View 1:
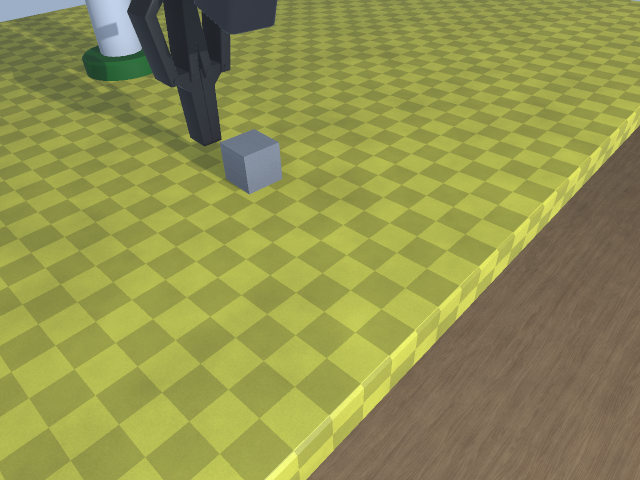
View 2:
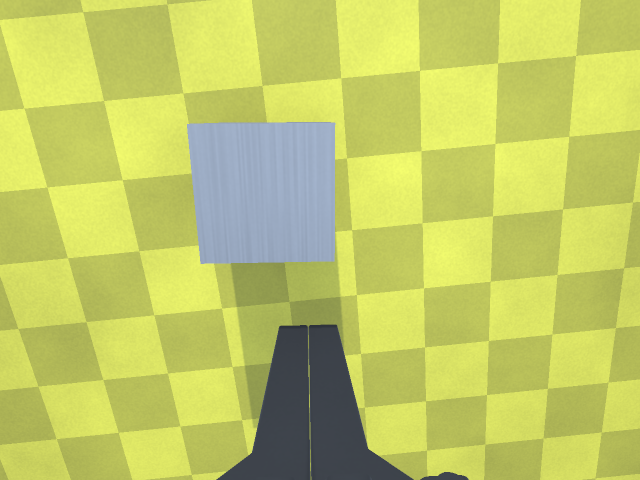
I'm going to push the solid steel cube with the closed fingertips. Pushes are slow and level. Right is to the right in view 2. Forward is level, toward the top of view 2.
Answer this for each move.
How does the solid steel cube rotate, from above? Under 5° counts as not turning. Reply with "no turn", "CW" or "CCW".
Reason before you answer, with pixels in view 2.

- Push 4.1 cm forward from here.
Center of mass: [270, 185]
Path: [308, 360] to [306, 215]
Looking along the push, its line passes 0.9 cm right of the center of mass.
Pushing on the right turns it counterclockwise.
Answer: CCW
